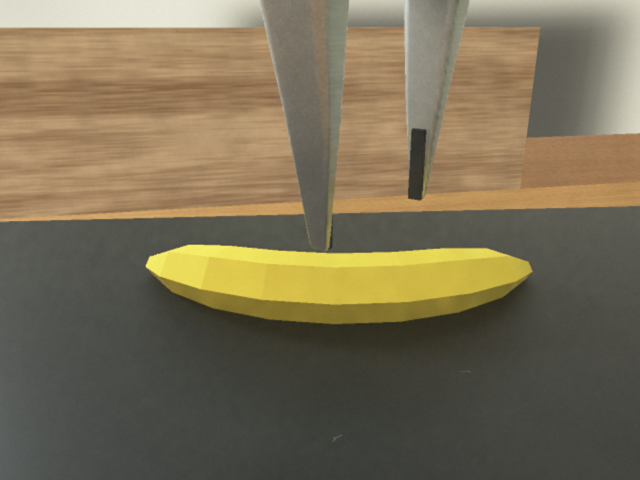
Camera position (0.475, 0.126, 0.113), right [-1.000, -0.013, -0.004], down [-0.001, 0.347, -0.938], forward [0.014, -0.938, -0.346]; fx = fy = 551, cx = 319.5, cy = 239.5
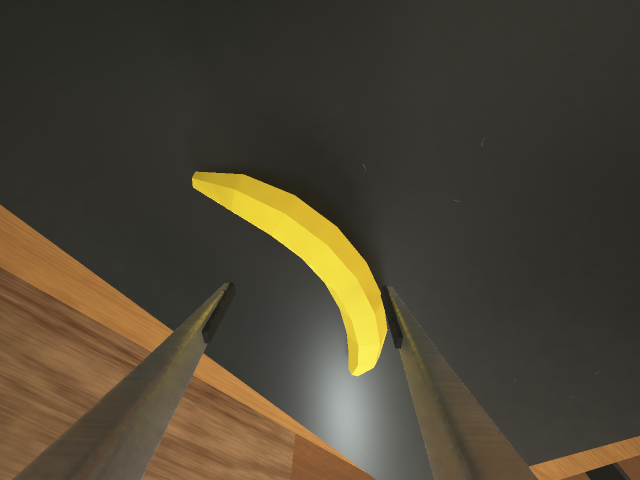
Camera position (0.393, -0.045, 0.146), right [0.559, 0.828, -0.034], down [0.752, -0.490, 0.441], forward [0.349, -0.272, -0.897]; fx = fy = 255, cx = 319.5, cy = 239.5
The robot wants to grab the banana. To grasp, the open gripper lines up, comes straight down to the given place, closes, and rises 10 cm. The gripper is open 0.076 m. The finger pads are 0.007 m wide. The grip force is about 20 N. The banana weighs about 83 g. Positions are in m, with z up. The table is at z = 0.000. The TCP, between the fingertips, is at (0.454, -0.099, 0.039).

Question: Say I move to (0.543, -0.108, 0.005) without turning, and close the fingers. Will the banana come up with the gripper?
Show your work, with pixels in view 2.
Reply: Open fingertips: (318, 344) and (417, 347)
Their height above the table: 0.005 m
Way in: clear.
The fingers overlap it by 0.017 m from their tips.
Width at the pads: 0.024 m
Once gripped, the pads press on it about 5° from head-on.
Weight: about 83 g
Center of mass: (330, 279), 0.071 m horizontally from the middle of where it's gripped
The pads can hold that.
Answer: Yes.

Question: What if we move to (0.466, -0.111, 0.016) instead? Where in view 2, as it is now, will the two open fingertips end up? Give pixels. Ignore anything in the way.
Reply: (246, 285) and (366, 287)

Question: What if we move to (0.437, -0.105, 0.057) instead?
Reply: (185, 290) and (357, 294)
